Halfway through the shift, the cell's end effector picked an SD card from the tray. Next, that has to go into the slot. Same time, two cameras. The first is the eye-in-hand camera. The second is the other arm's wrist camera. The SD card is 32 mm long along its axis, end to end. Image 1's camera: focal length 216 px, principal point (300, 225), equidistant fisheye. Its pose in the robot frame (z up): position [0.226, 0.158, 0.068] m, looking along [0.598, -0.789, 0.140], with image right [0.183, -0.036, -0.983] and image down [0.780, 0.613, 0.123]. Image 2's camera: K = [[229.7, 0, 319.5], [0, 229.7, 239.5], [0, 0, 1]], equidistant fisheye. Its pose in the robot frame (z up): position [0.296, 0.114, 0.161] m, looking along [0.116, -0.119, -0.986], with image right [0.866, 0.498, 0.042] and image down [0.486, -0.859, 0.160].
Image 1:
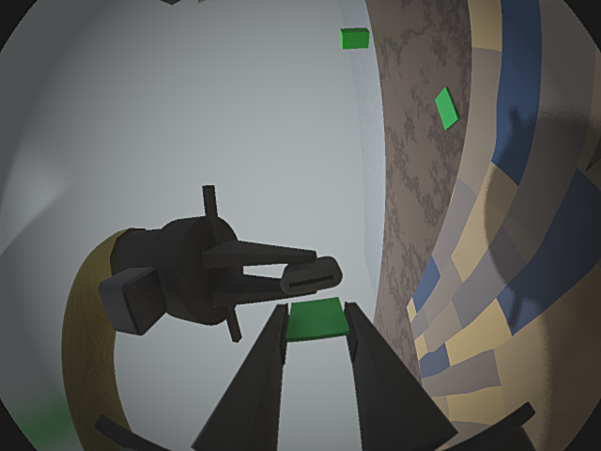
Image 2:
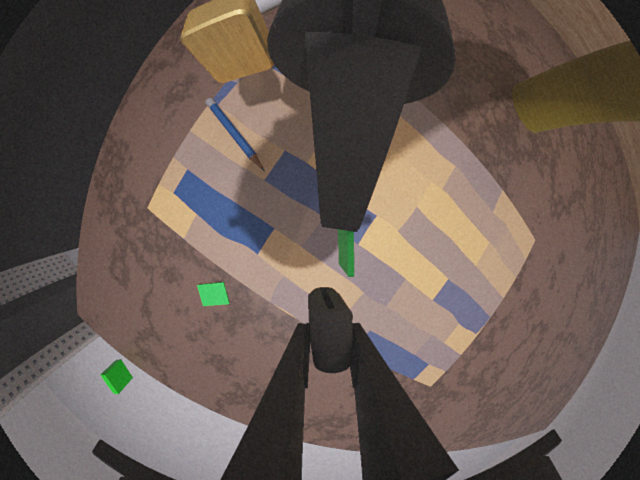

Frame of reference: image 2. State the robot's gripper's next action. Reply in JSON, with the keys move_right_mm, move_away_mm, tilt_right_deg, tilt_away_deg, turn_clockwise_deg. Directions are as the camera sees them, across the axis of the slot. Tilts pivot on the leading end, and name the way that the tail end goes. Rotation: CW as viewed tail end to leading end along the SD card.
{"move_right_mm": -7.2, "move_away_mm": -1.4, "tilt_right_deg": 1, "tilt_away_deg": 0, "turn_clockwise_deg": -4}
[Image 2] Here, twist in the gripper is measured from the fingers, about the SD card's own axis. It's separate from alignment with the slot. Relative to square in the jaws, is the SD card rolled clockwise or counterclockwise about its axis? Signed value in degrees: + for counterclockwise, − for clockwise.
7.2
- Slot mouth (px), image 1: (311, 281)
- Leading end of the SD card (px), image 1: (315, 301)
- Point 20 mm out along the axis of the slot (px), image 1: (312, 297)
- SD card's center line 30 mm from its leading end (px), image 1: (317, 334)
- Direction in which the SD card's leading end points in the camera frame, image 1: [0.03, -0.10, 0.99]
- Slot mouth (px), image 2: (326, 297)
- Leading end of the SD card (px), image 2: (345, 270)
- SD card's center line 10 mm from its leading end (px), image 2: (344, 243)
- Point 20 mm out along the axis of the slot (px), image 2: (325, 244)
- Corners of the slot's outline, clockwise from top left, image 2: (319, 288), (325, 288), (335, 308), (328, 308)
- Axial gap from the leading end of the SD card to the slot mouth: 10.1 mm
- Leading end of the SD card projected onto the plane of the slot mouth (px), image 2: (345, 295)
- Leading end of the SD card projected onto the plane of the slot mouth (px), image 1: (314, 293)
